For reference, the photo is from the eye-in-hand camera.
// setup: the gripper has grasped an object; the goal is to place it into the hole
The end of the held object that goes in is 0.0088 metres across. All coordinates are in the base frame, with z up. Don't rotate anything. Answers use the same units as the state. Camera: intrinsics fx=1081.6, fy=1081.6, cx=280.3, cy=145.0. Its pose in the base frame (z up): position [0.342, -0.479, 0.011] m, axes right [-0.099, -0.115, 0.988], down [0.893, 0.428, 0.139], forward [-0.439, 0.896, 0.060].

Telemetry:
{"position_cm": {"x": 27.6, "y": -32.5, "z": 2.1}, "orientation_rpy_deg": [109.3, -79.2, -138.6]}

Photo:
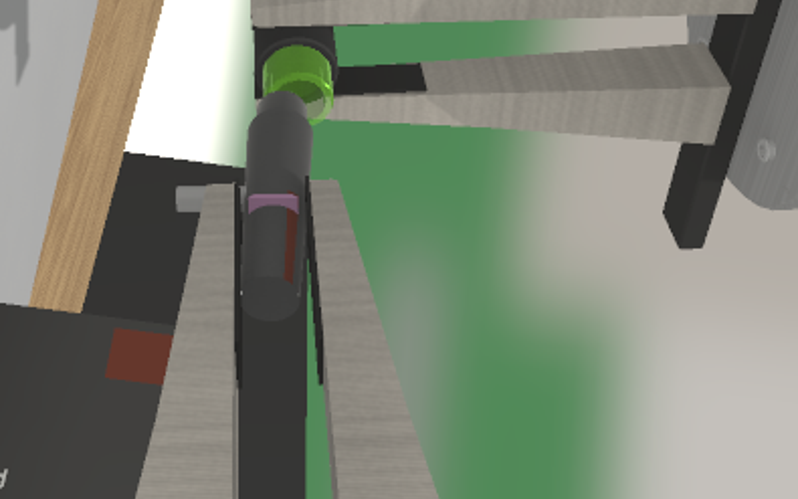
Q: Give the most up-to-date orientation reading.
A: [109.3, -79.2, -138.6]

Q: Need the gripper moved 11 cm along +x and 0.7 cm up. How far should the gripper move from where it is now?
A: {"x": 11.0, "y": 0.0, "z": 0.7}
